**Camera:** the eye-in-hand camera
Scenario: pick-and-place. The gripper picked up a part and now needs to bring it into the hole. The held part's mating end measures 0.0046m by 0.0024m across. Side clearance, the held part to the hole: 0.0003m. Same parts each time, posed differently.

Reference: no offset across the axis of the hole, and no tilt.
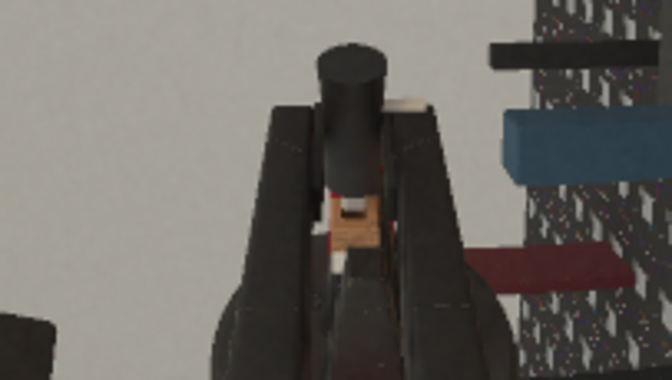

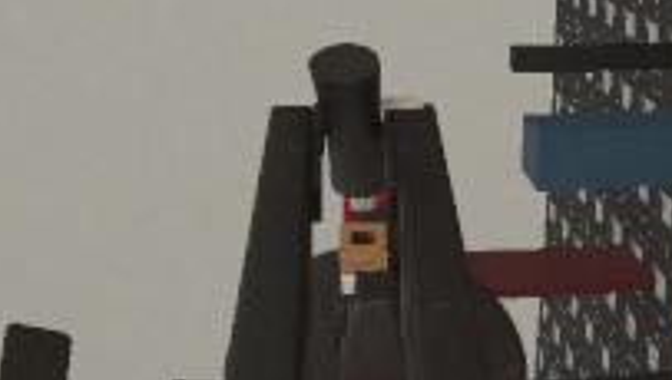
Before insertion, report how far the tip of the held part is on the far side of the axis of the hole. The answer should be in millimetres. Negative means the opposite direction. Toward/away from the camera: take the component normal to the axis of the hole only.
+3.5
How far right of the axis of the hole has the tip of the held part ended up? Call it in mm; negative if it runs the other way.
+0.2
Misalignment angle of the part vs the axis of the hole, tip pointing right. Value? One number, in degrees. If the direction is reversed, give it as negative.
+2.6
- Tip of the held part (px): (363, 204)
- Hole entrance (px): (363, 237)
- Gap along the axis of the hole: 7.6 mm

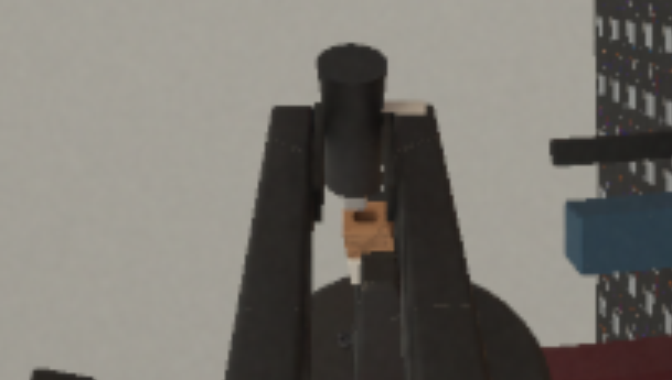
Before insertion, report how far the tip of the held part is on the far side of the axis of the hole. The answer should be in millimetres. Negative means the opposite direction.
-2.2
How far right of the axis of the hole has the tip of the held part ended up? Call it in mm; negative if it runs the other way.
-1.9
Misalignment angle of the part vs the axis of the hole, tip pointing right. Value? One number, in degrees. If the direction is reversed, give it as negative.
-3.2
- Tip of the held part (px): (354, 204)
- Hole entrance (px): (366, 216)
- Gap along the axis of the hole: 8.5 mm

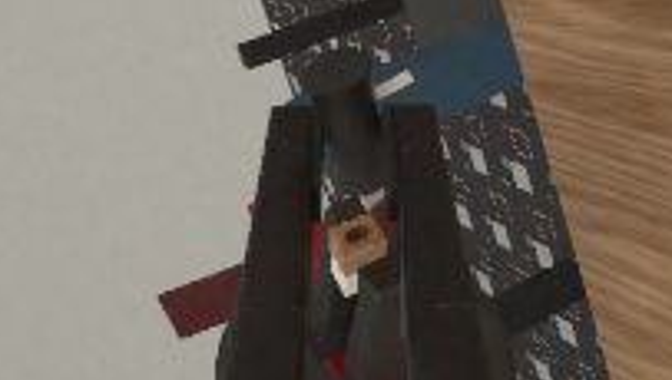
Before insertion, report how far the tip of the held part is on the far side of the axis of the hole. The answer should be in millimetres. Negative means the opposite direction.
+2.3
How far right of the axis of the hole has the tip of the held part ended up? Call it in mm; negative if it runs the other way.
+2.8
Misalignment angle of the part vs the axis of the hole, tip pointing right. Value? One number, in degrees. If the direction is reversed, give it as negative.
+6.6
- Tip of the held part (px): (372, 198)
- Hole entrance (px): (357, 234)
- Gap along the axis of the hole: 11.7 mm

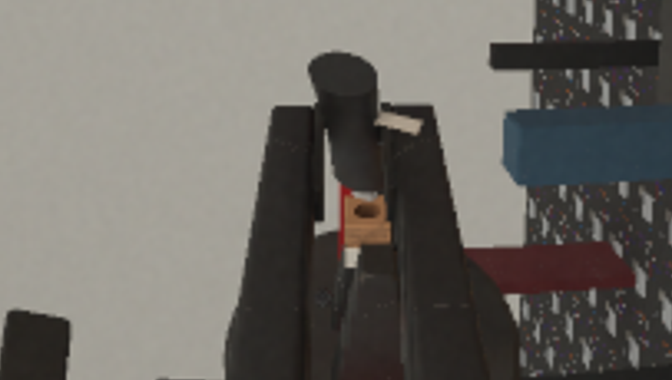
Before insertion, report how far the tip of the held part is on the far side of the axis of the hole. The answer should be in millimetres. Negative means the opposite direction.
-2.1
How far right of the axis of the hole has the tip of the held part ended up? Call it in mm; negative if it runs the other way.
-0.5
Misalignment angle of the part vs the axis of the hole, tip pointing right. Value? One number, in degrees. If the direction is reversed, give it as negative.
+3.8
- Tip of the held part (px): (365, 194)
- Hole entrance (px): (367, 210)
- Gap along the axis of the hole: 12.1 mm
